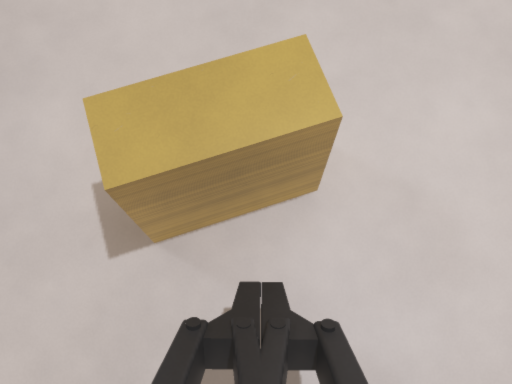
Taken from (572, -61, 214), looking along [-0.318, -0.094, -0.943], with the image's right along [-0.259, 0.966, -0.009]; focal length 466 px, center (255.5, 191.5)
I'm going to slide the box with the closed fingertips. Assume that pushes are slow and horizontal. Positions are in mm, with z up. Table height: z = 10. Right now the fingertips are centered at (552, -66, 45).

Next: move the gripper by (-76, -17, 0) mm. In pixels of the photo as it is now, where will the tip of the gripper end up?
(268, 104)

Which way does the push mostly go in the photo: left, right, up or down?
up

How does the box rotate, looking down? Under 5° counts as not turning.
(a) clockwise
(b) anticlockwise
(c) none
b

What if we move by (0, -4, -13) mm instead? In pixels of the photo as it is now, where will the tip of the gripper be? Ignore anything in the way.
(251, 297)

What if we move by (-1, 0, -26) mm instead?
(261, 301)

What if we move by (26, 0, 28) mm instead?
(237, 372)

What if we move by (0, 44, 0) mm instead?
(382, 328)

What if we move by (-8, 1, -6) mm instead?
(269, 277)

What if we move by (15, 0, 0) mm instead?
(249, 339)

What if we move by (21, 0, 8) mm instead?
(244, 356)

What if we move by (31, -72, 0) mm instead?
(39, 328)
